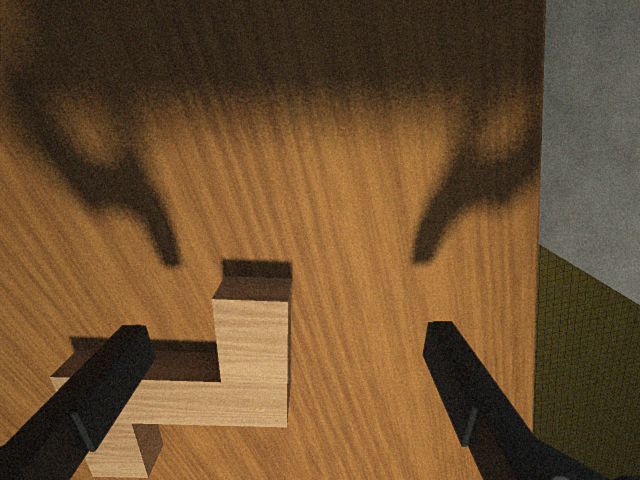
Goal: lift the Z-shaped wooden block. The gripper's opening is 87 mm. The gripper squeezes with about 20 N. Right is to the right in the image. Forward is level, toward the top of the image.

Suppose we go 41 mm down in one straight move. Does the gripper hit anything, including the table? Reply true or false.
true
